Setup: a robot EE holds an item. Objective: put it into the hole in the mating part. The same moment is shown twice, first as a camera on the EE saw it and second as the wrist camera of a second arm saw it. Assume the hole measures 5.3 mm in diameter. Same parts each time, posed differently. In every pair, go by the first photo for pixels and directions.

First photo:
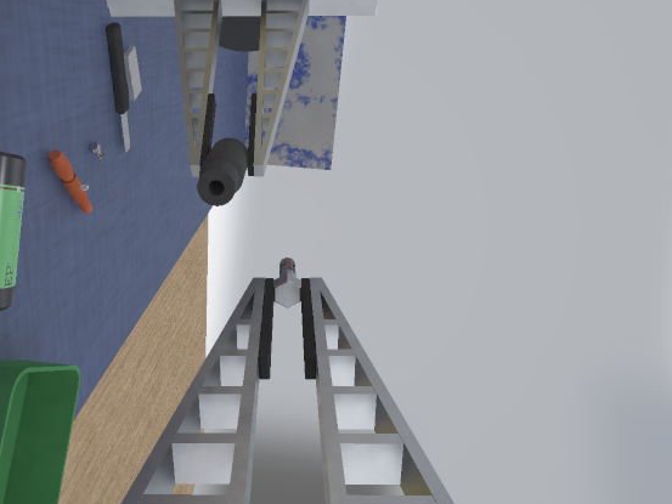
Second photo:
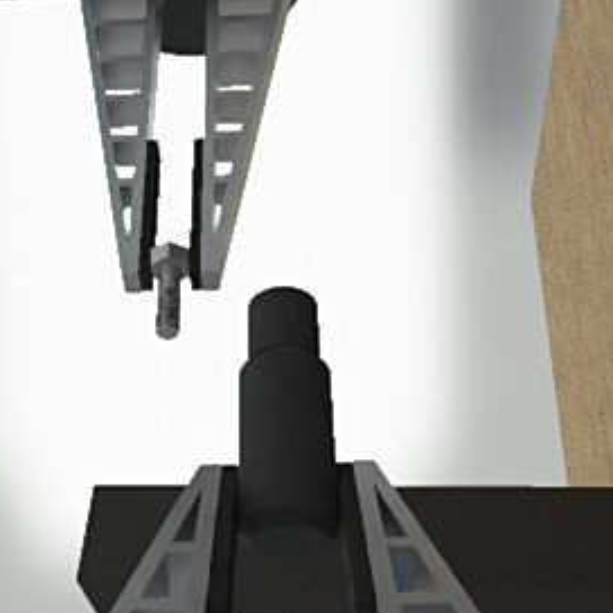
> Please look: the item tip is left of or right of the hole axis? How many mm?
26.6 mm right
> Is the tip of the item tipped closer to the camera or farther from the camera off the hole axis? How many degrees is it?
1 degree farther
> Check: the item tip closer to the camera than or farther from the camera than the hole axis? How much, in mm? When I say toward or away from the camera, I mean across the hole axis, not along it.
16.5 mm farther
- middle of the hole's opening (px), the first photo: [216, 188]

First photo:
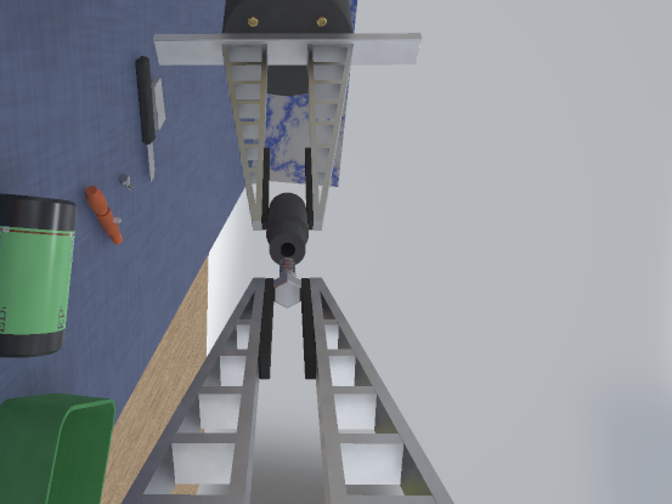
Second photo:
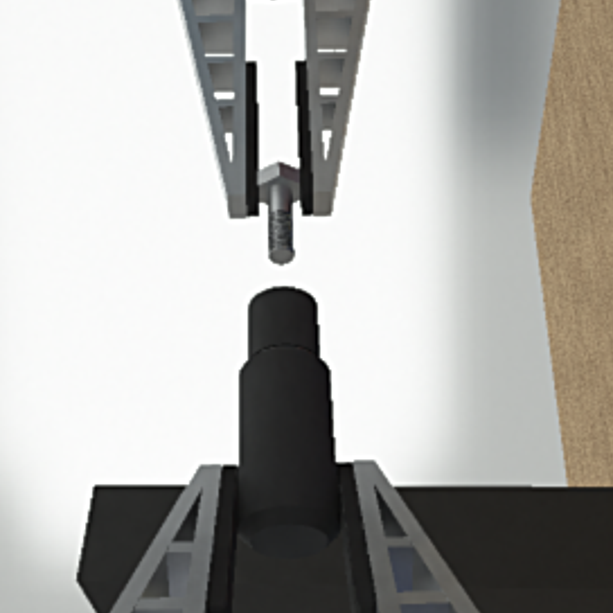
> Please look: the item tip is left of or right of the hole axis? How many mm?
0.0 mm
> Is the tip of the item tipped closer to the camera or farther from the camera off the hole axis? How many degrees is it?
0 degrees
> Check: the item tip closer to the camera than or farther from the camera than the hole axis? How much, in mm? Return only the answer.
0.0 mm
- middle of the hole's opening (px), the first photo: [287, 249]

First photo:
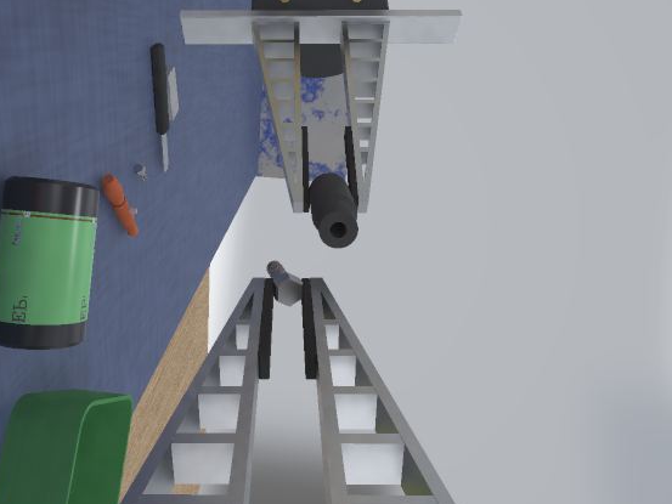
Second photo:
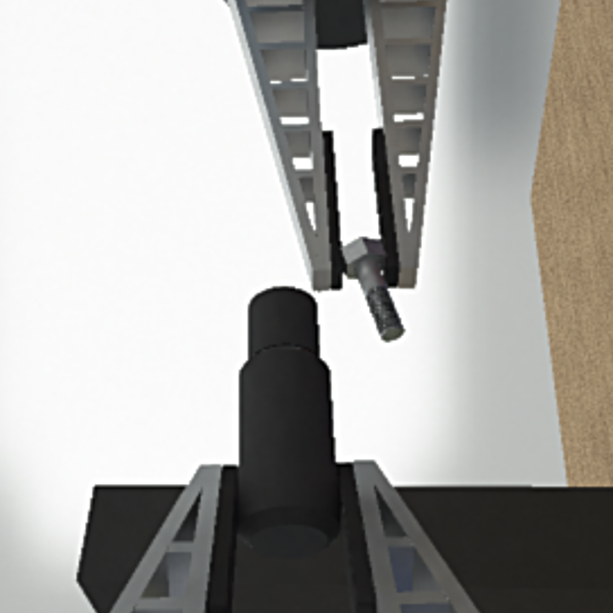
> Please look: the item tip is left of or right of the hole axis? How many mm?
21.0 mm left
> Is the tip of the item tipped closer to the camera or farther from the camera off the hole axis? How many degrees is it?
3 degrees farther
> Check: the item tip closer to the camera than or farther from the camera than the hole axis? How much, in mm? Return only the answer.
9.7 mm farther
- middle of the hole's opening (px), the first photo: [338, 230]

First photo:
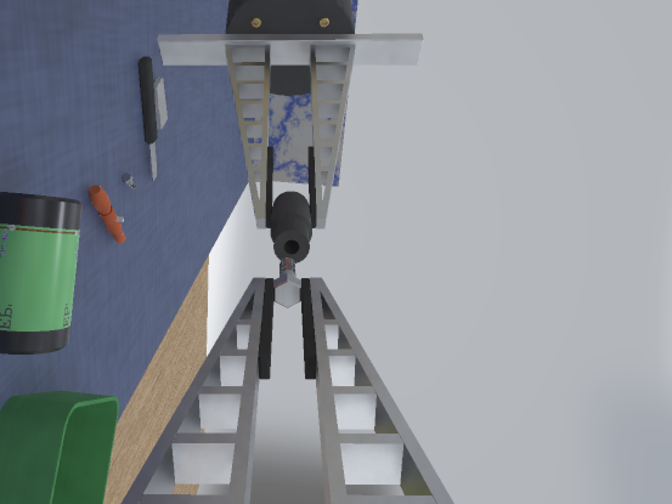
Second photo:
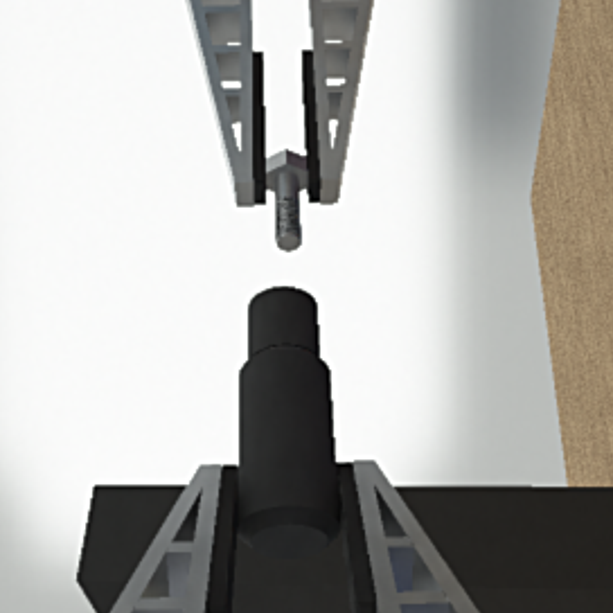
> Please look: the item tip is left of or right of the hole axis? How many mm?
1.4 mm left
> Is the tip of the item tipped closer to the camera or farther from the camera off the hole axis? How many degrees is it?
0 degrees
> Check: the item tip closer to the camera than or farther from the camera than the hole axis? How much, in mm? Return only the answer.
0.3 mm closer
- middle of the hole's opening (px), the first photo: [291, 247]

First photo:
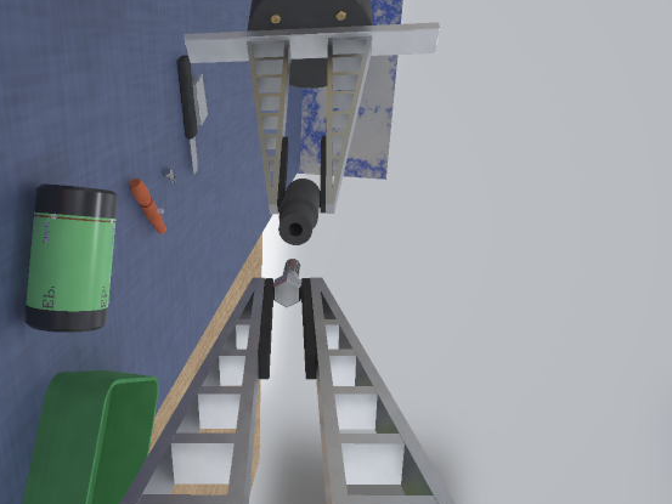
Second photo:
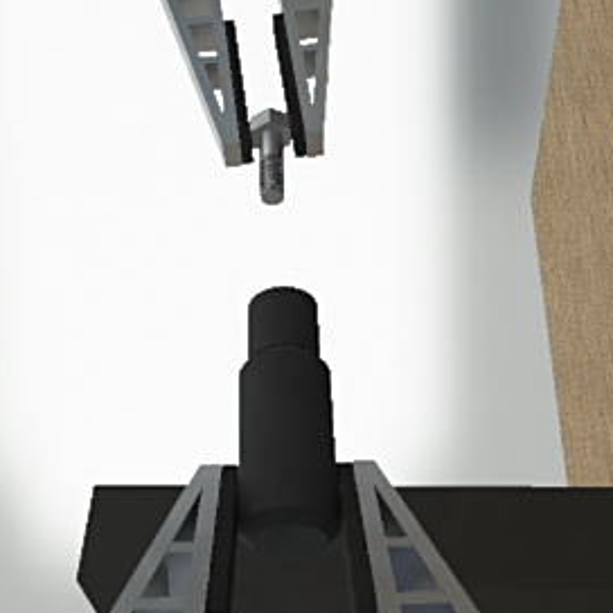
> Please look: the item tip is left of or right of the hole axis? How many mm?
1.6 mm right
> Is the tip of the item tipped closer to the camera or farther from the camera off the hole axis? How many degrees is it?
2 degrees farther
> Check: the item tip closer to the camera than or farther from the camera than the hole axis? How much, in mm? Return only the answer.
1.0 mm farther
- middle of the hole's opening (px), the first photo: [295, 229]

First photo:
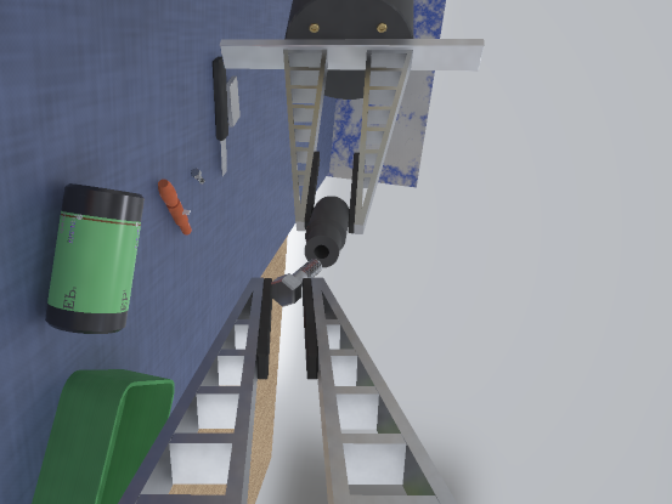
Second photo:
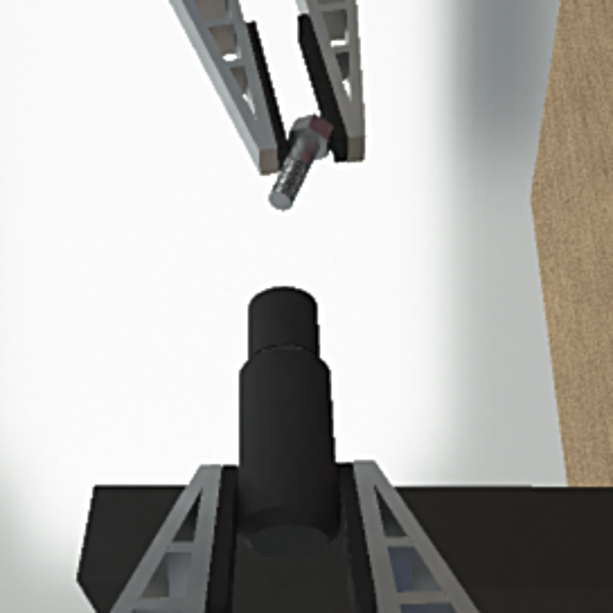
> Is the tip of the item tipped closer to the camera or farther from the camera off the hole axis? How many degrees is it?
6 degrees closer
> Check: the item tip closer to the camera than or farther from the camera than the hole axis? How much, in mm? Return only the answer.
4.2 mm closer
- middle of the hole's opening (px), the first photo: [321, 251]
